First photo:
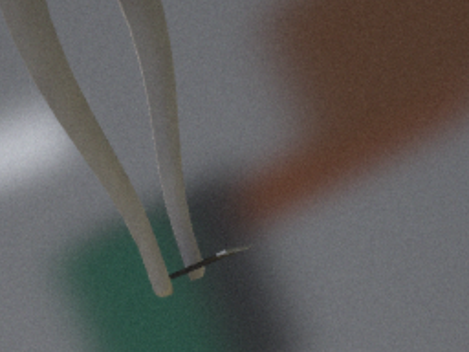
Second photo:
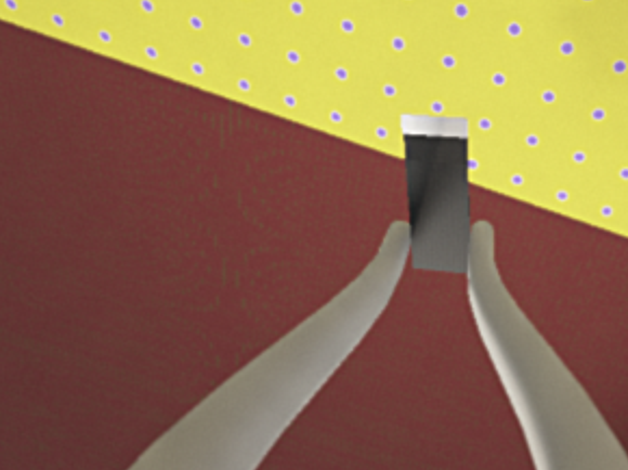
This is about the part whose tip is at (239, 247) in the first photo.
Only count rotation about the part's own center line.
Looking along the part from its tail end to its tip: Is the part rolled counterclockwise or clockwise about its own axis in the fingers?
Counterclockwise
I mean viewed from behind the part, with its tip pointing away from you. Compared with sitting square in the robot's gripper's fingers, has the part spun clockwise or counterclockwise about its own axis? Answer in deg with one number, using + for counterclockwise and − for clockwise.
10
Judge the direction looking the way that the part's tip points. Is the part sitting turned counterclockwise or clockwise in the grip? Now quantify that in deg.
10° counterclockwise
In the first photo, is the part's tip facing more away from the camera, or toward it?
Toward
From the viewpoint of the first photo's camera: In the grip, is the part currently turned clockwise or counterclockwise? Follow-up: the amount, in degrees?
10° clockwise
